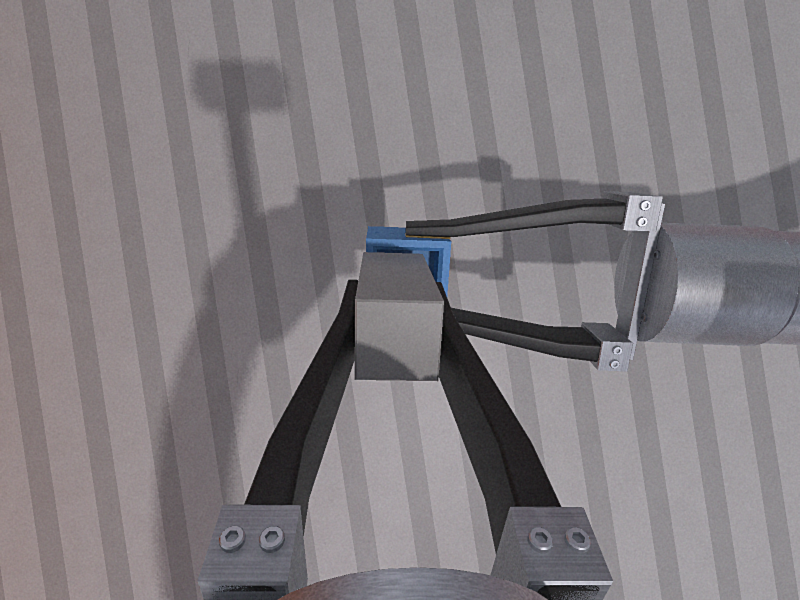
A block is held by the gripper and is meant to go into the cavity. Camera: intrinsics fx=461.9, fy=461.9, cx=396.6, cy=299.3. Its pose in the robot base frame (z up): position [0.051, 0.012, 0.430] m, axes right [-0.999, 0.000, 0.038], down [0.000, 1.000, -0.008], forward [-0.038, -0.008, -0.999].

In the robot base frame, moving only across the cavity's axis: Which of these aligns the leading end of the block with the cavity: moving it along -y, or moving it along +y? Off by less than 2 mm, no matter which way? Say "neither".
neither
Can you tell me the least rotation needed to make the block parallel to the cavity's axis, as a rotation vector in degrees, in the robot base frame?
[0, 0, 0]
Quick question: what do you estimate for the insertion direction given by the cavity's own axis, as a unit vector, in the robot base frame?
[0.00, -0.30, -0.95]
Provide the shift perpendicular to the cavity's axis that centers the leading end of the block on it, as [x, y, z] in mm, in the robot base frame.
[-7.6, 0.0, 0.0]
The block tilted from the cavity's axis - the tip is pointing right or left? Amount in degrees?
0 degrees
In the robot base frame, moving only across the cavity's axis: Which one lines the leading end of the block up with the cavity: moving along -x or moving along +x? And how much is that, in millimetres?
7.6 mm -x
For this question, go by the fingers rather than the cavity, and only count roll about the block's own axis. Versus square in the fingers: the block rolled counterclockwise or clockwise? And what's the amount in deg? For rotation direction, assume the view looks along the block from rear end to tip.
0 degrees
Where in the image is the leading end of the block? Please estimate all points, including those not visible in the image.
[392, 281]
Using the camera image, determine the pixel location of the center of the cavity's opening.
[407, 281]
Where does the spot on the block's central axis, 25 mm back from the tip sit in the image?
[393, 295]
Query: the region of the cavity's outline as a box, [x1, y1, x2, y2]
[375, 250, 439, 311]
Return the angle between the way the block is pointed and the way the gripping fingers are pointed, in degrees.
15
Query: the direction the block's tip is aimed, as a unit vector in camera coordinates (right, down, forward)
[-0.04, -0.29, 0.96]
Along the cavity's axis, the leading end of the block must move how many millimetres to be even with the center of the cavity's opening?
0.1 mm
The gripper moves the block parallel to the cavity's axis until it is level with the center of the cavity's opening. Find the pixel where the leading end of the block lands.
[392, 281]
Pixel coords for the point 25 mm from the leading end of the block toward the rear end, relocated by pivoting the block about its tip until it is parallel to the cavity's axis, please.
[393, 295]
